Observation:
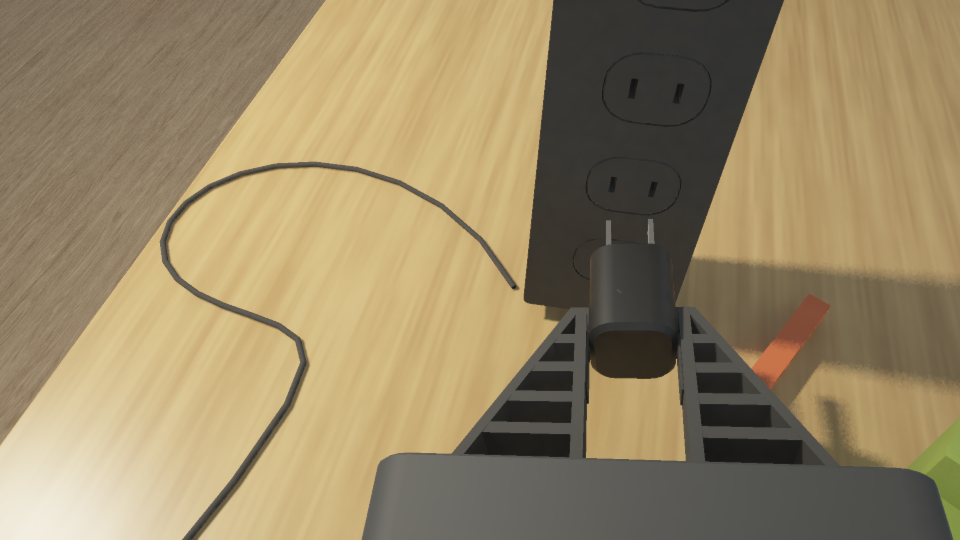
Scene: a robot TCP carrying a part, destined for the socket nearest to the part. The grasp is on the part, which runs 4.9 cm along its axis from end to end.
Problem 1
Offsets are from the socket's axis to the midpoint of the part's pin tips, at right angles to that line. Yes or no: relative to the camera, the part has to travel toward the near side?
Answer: Yes
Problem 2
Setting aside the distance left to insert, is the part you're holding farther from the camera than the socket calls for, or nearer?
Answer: Farther
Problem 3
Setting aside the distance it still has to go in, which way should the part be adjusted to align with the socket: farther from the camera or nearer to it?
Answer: Nearer
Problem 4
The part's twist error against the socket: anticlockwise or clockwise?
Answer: The twist error is anticlockwise.
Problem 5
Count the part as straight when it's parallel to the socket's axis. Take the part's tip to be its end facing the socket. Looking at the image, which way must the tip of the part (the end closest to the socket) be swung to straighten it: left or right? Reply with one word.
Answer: right
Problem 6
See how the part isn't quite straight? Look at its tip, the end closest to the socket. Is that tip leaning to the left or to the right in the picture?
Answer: Left
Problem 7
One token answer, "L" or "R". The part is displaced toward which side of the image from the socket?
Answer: L
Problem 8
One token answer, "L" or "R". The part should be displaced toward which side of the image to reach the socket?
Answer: R
